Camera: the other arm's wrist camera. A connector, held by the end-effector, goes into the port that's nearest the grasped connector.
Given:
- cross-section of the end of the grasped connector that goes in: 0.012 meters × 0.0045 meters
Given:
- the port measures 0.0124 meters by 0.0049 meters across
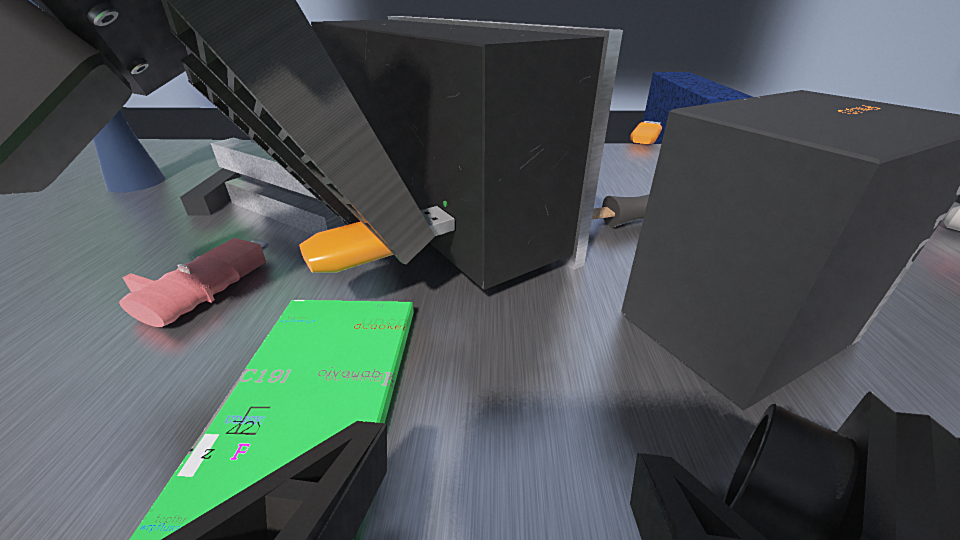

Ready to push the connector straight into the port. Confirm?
Yes. It's lined up and straight, so guide it straight in.
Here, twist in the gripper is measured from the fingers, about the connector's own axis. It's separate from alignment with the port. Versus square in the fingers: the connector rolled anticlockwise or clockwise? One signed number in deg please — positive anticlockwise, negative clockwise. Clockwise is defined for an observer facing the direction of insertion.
-20.8
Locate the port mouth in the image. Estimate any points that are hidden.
(446, 218)
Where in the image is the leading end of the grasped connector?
(446, 217)
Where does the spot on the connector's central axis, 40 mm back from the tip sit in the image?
(328, 251)
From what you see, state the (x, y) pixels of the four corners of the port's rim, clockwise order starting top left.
(437, 205), (455, 218), (456, 231), (438, 217)
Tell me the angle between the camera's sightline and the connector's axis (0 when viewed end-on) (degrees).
64.5°
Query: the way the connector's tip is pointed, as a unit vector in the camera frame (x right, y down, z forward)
[0.83, -0.31, 0.46]
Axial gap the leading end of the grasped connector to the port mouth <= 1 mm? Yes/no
yes
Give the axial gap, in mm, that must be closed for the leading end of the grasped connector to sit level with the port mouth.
0 mm
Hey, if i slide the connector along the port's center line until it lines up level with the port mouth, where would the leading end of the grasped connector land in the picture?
(446, 217)
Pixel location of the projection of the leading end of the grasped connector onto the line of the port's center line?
(446, 218)
